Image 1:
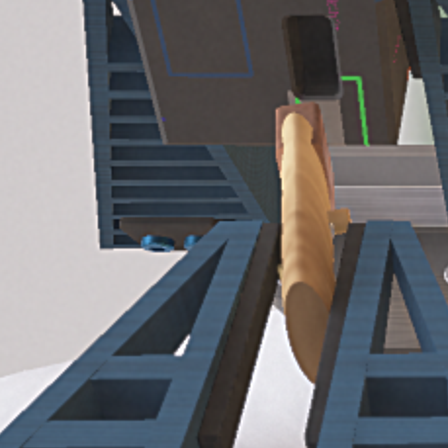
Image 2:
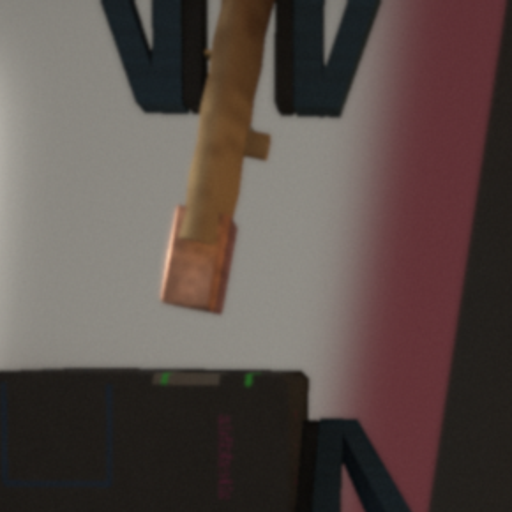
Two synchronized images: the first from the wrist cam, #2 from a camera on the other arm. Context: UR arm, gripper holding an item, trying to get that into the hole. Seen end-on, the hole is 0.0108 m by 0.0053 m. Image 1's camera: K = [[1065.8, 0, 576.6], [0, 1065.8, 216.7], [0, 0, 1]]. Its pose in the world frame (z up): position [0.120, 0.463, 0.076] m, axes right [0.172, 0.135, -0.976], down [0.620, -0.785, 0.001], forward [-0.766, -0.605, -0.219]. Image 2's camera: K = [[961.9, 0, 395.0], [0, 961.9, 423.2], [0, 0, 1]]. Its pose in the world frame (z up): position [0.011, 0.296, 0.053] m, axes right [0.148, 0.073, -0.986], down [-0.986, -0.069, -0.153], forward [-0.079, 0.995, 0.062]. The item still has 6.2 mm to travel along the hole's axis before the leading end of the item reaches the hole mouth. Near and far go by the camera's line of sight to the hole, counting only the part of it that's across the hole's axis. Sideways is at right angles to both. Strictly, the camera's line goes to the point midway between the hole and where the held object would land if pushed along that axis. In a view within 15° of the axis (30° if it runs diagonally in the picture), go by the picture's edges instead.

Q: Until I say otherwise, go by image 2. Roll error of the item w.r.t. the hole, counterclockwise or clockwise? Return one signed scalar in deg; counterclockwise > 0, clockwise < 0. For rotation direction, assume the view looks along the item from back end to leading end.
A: +3

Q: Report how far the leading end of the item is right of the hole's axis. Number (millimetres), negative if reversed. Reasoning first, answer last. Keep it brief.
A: Leading end at (192,309), hole at (213,371)
Gap along the axis ≈ 6.2 mm
Pushed straight in, it lands at (192,372)
Its miss has a component of 21.3 px left
Scale that way ≈ 9.98 px/mm
Offset = 21.3 / 9.98 = 2.1 mm
Answer: -2.1

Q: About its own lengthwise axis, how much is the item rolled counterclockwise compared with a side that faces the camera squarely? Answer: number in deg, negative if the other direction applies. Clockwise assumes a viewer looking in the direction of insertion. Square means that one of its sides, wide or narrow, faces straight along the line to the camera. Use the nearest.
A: -7

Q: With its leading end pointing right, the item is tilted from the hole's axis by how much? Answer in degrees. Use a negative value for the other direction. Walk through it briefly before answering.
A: Leading end at (192,309)
20 mm back along its center line: (229,104)
If it were straight, that would be at (192,100)
The difference has a component of 36.9 px right
At about 10.59 px/mm, that's 36.9 / 10.59 = 3.5 mm
Its back end leans asin(3.5 / 20) = 10° that way, so its leading end points left
Answer: -10

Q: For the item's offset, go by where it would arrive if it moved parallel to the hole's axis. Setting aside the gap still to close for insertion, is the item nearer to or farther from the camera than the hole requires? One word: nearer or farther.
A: nearer

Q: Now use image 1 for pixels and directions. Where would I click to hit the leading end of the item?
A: (304,139)

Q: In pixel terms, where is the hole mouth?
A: (313,58)

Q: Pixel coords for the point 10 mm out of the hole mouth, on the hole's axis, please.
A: (299,103)

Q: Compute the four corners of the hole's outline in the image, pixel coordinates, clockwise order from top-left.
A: (284,17), (330,17), (340,97), (296,97)

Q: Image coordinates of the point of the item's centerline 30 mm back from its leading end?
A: (310,309)

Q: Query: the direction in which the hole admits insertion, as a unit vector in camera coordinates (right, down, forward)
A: [-0.04, -0.61, 0.79]

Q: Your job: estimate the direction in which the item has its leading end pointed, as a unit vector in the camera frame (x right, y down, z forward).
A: [-0.22, -0.61, 0.77]

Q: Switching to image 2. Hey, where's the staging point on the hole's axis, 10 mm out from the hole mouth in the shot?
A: (214,276)

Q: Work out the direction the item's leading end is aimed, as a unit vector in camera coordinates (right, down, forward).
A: [-0.19, 0.98, 0.06]

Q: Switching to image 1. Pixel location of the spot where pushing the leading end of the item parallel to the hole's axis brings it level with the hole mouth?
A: (312,112)
